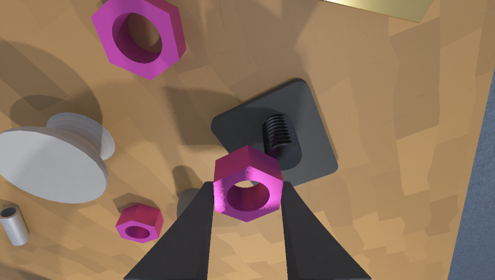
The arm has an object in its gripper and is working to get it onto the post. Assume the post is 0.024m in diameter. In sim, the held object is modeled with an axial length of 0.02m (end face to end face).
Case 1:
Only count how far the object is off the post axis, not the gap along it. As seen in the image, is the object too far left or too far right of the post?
Too far left
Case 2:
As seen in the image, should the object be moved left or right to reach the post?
Right
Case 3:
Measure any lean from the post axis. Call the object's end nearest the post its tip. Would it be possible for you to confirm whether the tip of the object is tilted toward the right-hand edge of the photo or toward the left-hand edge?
It is tilted toward the left-hand edge.
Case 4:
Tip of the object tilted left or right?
Left
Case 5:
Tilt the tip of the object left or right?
Right
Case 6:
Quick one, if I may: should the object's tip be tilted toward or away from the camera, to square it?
Toward
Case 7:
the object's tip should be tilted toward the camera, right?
yes
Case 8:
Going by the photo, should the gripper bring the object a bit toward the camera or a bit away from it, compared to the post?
A bit toward the camera, 7.1 mm.
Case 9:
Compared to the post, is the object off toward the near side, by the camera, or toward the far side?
Toward the far side, 7.1 mm.
